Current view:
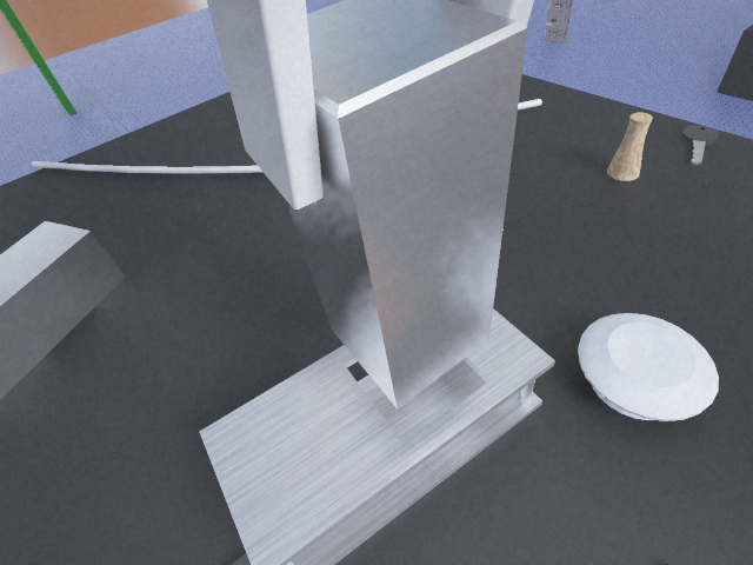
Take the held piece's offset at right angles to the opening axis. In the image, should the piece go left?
No

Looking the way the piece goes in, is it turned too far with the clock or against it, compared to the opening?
Against it

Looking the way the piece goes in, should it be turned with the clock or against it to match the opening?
With it

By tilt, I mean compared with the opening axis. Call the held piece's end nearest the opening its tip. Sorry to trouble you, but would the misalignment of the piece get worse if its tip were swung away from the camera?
Yes
